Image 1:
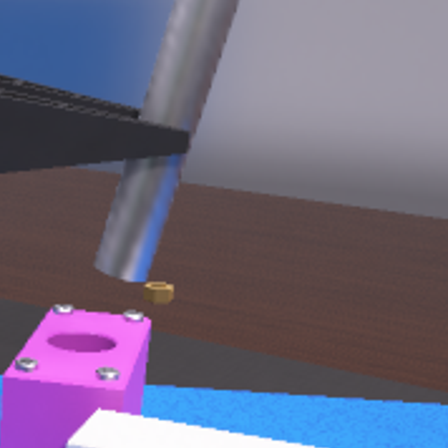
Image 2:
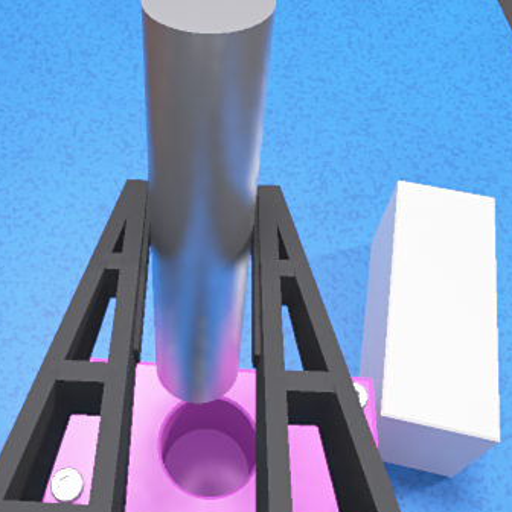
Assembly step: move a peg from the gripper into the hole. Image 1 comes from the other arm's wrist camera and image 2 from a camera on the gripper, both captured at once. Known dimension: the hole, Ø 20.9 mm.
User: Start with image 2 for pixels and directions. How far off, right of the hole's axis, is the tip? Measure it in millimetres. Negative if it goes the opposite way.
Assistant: -3.6

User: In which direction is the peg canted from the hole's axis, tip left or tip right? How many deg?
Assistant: right, 1 deg

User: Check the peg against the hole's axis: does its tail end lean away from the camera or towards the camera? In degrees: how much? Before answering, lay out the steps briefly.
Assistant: If it were straight, the peg would be seen about 21° from end-on
It's seen about 33° from end-on
Its tail end leans 33 - 21 = 12° away from the camera, so its tip points towards the camera
So: away, 12 deg

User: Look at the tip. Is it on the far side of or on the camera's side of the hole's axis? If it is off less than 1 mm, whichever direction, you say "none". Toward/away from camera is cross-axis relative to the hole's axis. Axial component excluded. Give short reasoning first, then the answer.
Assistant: Image 2: tip at (197, 365), hole at (208, 444)
Image 1: tip at (120, 271), hole at (81, 341)
Let g be the gap along the axis, d the offset away from image 2's camera, and s the offset to the right in image 2
s ≈ -3.6 mm
In image 2 it looks 14.2 mm out along the axis: 0.26 g + 0.97 d + 0.04 s = 14.2
In image 1 it looks 20.7 mm out along the axis: 0.96 g - 0.04 d - 0.29 s = 20.7
Solving: g = 20.9 mm, d = 9.2 mm
So: far side
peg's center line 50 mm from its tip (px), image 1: (176, 94)
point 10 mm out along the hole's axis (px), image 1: (84, 308)
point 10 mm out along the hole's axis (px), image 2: (210, 431)
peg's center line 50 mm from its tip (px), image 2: (202, 179)
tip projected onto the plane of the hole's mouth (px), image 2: (195, 400)
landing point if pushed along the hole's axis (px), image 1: (113, 341)

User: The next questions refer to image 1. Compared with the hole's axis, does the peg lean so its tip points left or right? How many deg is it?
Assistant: left, 12 deg

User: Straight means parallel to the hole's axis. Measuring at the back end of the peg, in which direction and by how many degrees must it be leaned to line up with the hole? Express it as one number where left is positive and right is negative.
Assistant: +12°
